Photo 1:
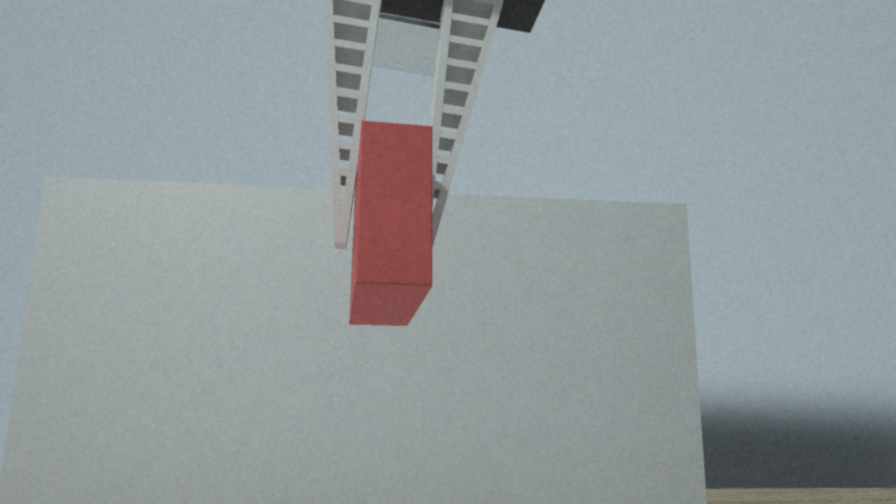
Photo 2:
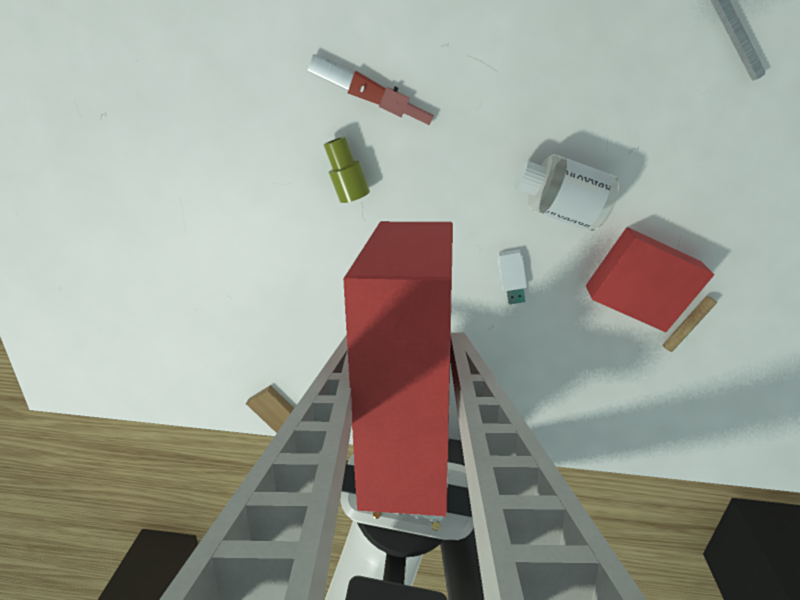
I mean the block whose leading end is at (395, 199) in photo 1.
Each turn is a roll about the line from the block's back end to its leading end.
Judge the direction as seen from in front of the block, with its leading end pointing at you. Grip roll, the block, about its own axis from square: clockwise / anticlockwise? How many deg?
anticlockwise, 5 degrees

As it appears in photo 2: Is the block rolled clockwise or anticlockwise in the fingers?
clockwise
